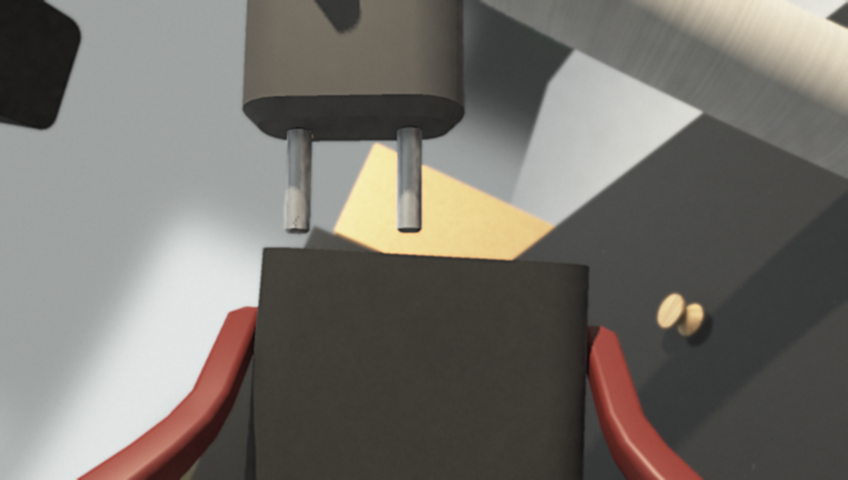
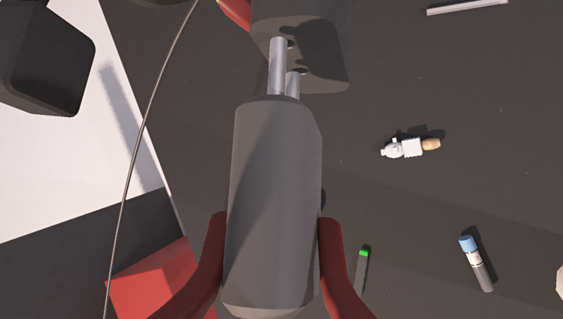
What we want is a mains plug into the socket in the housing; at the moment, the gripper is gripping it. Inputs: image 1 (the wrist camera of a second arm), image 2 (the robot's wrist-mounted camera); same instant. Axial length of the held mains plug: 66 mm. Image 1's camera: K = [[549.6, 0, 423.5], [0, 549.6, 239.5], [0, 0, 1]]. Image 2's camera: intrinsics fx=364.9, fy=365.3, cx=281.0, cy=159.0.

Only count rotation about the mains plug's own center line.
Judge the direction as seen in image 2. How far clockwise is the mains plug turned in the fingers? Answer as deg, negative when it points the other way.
-13.8
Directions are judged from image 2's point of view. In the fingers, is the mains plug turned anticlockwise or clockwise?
anticlockwise
